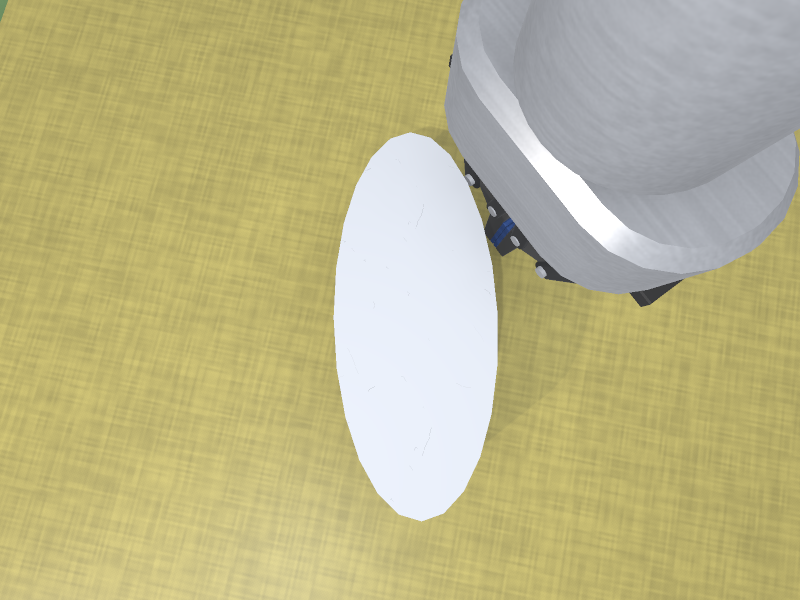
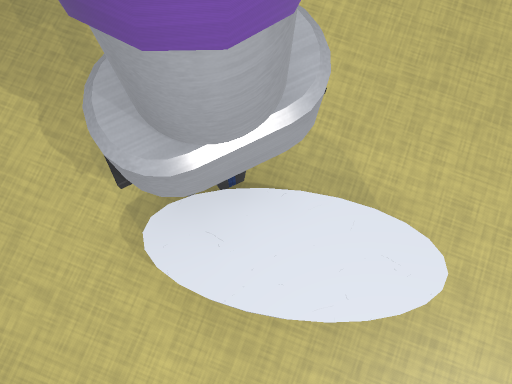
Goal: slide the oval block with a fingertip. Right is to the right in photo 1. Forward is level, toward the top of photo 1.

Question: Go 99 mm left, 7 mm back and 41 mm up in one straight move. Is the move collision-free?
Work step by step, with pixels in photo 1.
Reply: Path of the gripper's tip: [508, 232] to [261, 219]
Height above the table: 4 mm to 45 mm
After 1 mm, a finger hits the oval block at [461, 176].
Answer: No
